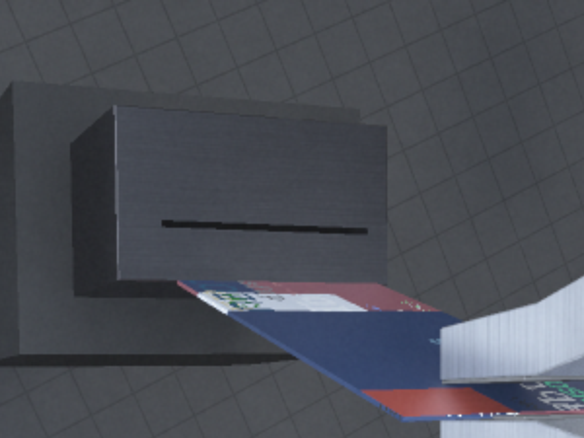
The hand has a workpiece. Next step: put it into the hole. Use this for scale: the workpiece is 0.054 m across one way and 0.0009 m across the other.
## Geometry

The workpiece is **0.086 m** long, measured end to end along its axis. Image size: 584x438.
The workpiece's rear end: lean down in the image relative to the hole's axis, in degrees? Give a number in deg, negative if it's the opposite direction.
21
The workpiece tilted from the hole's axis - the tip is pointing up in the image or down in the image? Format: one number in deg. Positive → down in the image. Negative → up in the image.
-21
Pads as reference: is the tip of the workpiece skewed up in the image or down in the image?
Up
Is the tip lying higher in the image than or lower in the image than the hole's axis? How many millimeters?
Lower, 13 mm
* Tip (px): (280, 283)
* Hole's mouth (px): (268, 227)
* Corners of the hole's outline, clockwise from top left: (164, 220), (365, 228), (365, 234), (164, 227)
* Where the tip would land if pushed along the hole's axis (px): (269, 286)
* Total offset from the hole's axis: 14 mm
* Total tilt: 21°
